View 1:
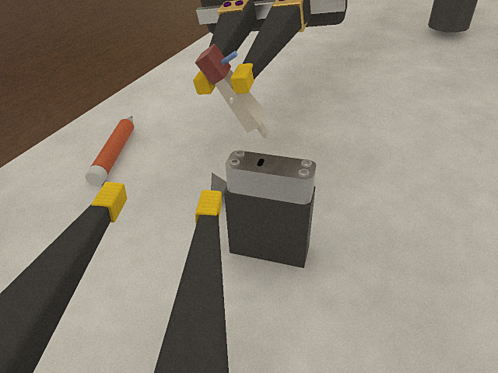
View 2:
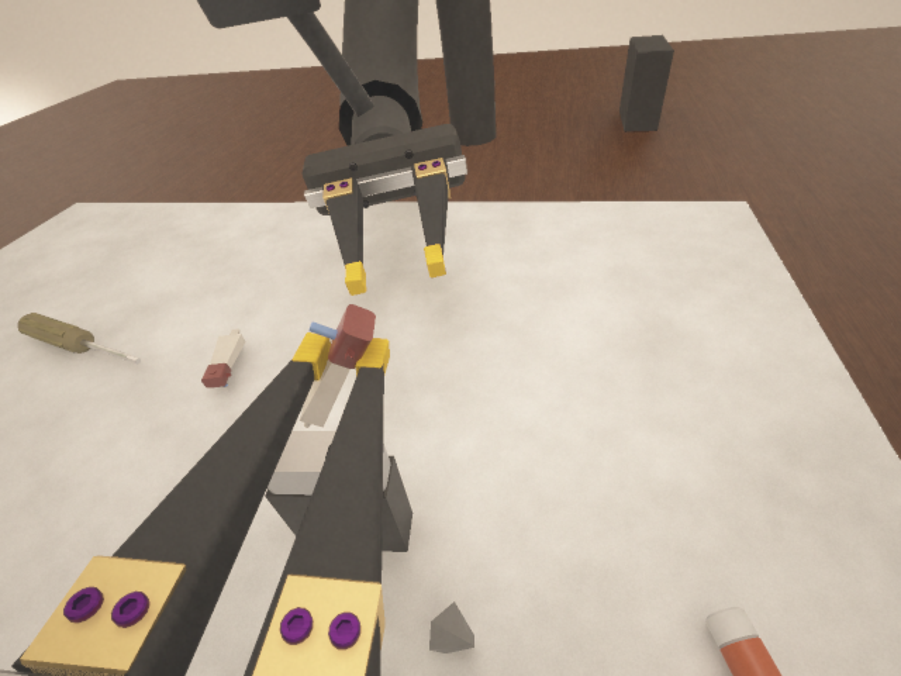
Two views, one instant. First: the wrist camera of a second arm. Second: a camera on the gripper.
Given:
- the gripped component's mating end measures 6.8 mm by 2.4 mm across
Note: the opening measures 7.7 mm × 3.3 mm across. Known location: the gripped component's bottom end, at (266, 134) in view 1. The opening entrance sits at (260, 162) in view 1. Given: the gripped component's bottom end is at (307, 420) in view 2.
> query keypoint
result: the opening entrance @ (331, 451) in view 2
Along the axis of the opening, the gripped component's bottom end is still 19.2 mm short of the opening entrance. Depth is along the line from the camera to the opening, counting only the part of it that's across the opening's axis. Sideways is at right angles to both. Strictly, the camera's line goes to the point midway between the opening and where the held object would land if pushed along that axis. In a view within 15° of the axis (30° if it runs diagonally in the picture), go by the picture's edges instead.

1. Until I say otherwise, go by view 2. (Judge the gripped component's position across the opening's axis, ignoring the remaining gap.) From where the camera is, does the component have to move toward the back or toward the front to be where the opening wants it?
front
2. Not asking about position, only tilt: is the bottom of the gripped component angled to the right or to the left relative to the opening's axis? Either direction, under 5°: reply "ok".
Left
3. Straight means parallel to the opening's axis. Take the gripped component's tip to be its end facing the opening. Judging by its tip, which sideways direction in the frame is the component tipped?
Left
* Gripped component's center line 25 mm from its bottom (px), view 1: (238, 98)
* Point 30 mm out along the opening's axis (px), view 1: (260, 115)
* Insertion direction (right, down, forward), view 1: [0.03, 0.77, 0.63]
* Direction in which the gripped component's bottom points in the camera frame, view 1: [0.58, 0.68, 0.46]
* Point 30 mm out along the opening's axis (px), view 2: (307, 403)
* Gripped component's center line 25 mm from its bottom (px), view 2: (330, 378)
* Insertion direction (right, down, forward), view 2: [0.10, 0.73, 0.68]
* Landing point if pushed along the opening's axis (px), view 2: (323, 449)
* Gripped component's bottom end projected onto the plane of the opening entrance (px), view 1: (266, 163)
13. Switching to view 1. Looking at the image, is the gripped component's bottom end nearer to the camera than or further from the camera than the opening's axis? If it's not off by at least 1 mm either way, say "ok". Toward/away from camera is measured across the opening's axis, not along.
Nearer
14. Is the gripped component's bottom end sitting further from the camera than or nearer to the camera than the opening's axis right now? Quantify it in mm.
2 mm nearer
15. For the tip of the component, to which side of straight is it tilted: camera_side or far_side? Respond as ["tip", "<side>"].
["tip", "camera_side"]
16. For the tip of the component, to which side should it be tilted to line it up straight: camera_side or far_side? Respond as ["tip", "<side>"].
["tip", "far_side"]
